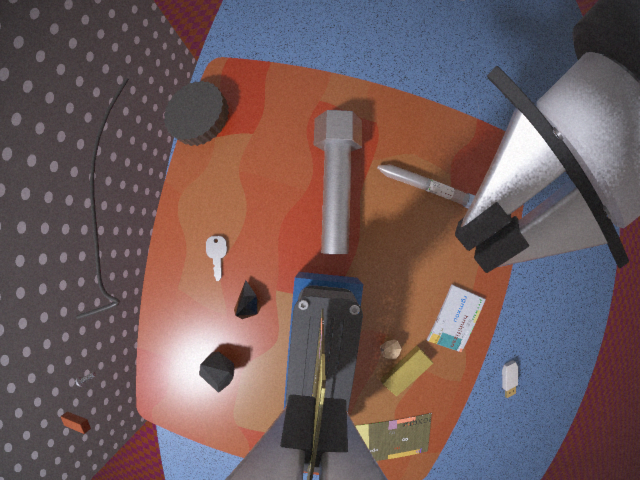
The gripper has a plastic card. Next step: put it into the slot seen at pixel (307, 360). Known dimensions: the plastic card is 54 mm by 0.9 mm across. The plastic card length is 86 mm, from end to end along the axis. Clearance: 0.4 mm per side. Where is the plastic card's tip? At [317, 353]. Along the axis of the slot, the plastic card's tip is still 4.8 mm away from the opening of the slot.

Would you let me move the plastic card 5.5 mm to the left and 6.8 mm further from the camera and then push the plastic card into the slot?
Yes. It's already straight, so go ahead.
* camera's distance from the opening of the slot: 17.2 cm
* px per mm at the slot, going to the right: 1.7
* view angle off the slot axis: 25 degrees
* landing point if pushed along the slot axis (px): [317, 350]
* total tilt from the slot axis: 0 degrees
